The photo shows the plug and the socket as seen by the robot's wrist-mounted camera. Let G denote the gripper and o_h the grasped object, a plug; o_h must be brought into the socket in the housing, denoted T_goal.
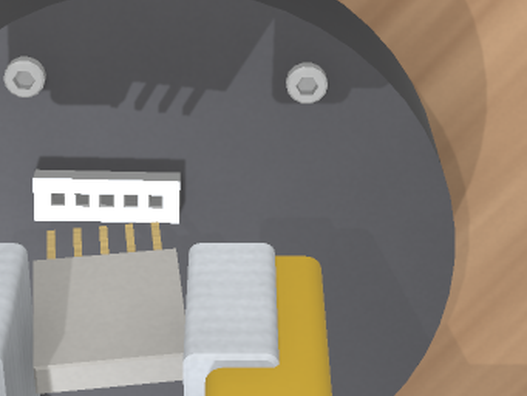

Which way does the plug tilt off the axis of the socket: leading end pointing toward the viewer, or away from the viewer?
Toward
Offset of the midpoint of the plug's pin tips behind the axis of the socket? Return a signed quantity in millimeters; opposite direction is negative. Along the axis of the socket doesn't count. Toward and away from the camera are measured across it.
-1.7
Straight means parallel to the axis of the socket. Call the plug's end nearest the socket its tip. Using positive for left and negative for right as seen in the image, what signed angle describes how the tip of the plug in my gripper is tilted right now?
9°
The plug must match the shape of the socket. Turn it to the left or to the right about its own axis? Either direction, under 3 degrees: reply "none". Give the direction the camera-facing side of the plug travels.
none
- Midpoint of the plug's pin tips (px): x=103, y=229
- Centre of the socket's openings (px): x=106, y=200
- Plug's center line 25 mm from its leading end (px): x=112, y=371
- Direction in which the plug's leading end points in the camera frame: [-0.12, -0.47, 0.87]
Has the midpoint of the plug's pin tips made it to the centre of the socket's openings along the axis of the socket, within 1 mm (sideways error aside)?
No
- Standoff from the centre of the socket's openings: 10.0 mm
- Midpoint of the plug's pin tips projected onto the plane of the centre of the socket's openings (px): x=109, y=190
